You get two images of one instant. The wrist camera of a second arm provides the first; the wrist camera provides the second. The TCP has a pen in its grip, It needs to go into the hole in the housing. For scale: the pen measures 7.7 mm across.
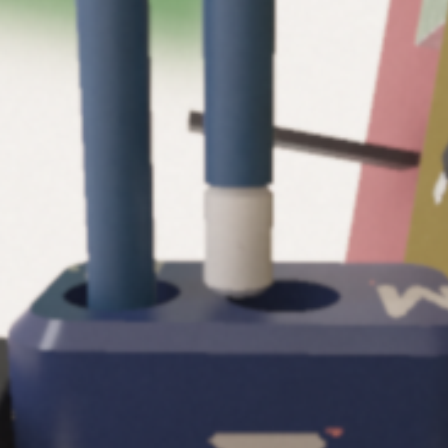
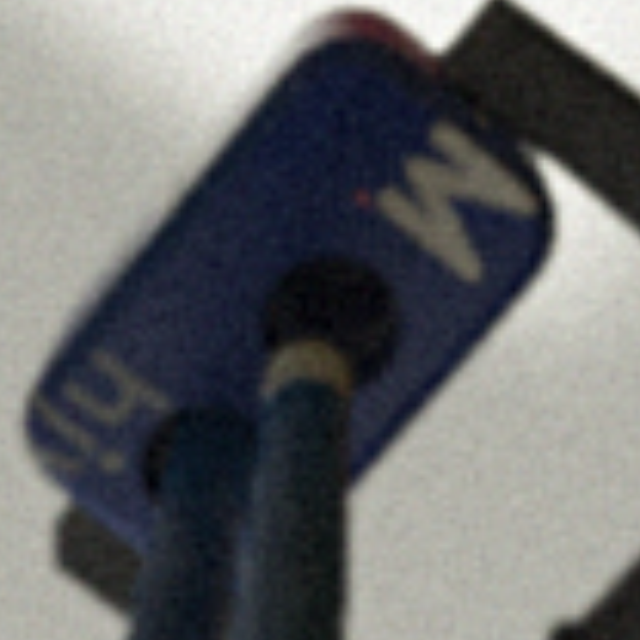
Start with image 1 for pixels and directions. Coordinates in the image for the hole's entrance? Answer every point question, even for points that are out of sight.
(283, 294)
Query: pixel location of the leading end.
(238, 288)
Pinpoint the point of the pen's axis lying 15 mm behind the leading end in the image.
(238, 155)
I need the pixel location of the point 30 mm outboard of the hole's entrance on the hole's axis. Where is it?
(287, 21)
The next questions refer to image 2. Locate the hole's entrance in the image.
(331, 325)
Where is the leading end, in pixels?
(309, 379)
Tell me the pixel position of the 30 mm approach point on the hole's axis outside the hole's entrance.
(327, 424)
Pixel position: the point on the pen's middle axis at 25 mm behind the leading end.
(303, 465)
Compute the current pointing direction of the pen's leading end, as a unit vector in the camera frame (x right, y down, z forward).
[-0.01, -0.40, 0.91]
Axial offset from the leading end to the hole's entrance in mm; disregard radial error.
1.1 mm
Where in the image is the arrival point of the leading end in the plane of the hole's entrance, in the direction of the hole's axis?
(309, 375)
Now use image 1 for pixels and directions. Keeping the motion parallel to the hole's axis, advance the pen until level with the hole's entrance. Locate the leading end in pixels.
(238, 298)
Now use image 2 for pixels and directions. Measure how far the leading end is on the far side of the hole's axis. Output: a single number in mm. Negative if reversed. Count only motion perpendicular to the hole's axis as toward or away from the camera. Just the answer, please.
5.0
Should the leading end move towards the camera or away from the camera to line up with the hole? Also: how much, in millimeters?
5.0 mm towards
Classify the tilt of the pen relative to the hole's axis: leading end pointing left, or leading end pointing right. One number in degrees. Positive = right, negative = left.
0
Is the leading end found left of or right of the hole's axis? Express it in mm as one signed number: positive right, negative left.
-1.8
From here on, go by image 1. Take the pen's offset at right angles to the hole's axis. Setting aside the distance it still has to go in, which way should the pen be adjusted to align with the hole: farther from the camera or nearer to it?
Farther
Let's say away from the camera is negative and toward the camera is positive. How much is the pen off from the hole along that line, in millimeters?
+1.4 mm
